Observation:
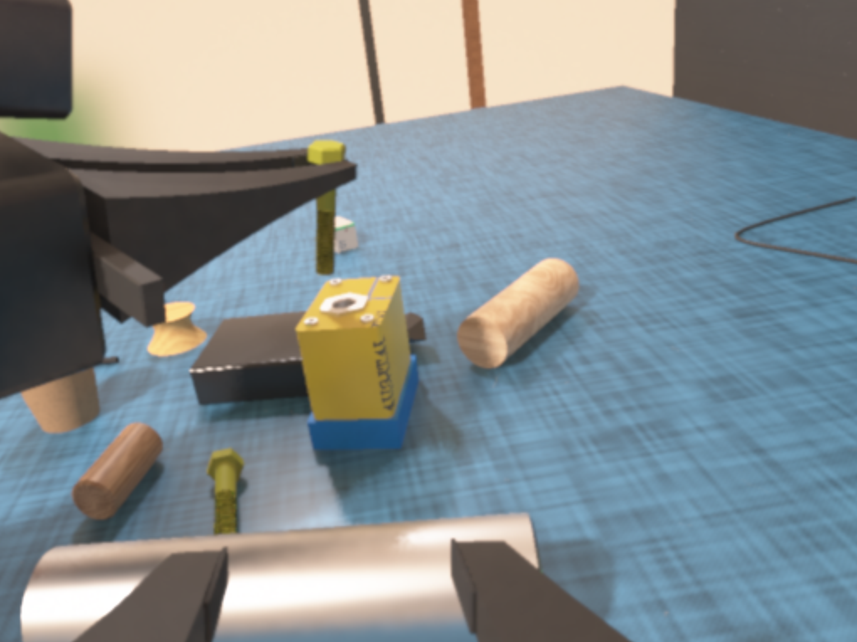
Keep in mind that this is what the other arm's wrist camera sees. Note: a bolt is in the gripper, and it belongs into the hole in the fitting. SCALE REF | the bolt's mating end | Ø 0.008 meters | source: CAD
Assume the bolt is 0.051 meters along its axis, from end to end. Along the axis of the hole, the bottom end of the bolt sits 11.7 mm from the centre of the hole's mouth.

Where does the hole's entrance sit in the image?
(344, 302)
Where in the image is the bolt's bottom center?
(324, 272)
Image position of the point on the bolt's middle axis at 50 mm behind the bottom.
(327, 147)
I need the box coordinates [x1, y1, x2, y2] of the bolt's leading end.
[315, 268, 334, 276]
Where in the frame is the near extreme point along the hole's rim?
(344, 307)
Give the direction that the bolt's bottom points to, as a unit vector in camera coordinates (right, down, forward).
[-0.05, 0.88, 0.48]
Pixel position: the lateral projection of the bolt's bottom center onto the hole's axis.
(339, 275)
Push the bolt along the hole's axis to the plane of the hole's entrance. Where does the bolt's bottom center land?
(329, 298)
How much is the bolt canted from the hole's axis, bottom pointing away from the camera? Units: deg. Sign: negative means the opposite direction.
6
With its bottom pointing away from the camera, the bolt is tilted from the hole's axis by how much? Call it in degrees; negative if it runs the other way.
6
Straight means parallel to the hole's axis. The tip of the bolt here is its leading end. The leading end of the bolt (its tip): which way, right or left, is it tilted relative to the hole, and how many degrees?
Left, 10°
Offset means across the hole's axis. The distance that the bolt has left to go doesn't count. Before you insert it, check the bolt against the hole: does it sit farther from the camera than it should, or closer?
Farther
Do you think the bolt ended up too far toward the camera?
No
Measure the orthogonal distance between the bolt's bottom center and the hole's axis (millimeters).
9 mm
